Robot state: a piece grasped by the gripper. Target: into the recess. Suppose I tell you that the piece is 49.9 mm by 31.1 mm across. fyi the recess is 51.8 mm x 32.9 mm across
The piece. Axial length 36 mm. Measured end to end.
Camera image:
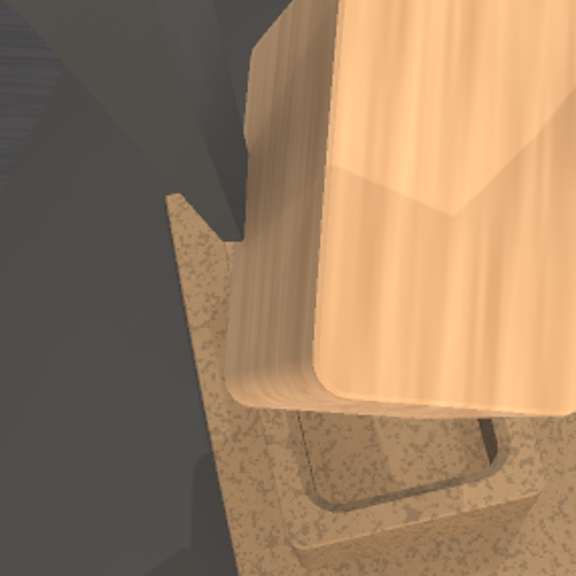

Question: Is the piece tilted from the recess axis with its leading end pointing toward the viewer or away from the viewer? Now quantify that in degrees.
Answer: Away, 18°
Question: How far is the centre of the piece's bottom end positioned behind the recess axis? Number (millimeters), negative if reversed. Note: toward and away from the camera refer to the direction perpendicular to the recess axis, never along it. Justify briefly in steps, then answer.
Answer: Leading end at (349, 225), recess at (377, 346)
Gap along the axis ≈ 49.7 mm
Pushed straight in, it lands at (359, 355)
Its miss has a component of 7.6 px toward the viewer
Scale that way ≈ 5.28 px/mm
Offset = 7.6 / 5.28 = 1.4 mm
Final answer: -1.4
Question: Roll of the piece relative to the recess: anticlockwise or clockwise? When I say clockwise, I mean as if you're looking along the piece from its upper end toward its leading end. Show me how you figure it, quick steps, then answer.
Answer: Across its leading end, its midline runs from (337, 409) to (361, 55)
Matched to the recess, that would run from (379, 406) to (320, 52)
So it's rolled about 14° clockwise
Final answer: Clockwise
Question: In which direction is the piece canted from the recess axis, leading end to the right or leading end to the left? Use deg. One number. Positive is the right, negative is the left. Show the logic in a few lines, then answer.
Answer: Leading end at (349, 225)
30 mm back along its center line: (448, 176)
If it were straight, that would be at (339, 99)
The difference has a component of 104.4 px to the right
At about 9.4 px/mm, that's 104.4 / 9.4 = 11.1 mm
Its upper end leans asin(11.1 / 30) = 22° that way, so its leading end points to the left
Final answer: -22
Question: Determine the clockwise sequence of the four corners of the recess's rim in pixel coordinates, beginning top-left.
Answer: (258, 240), (431, 202), (505, 463), (318, 506)
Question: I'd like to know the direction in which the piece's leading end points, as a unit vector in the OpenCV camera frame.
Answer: [-0.40, -0.07, 0.91]
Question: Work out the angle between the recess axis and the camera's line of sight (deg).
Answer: 21°
